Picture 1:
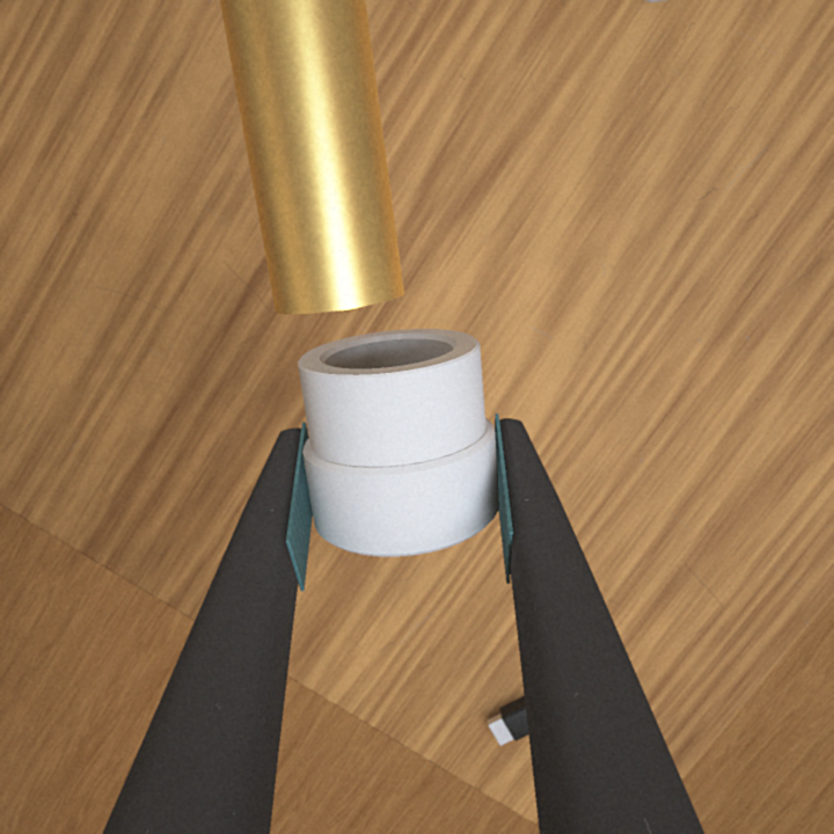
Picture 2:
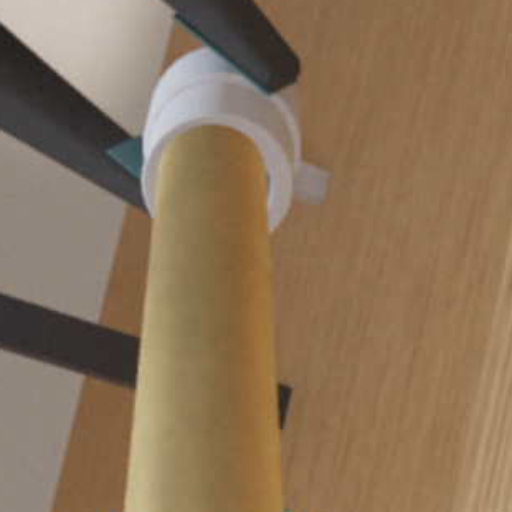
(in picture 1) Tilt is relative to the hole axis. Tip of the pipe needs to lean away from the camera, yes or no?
Yes
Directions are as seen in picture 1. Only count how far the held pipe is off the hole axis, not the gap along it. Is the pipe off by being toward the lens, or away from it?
Toward the lens, 3.1 mm.
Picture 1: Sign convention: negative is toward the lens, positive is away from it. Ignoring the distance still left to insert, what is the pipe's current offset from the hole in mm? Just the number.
-3.1
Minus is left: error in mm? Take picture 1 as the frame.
-7.1 mm
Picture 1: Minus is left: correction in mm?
7.1 mm
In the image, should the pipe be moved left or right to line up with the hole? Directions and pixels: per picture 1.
Right
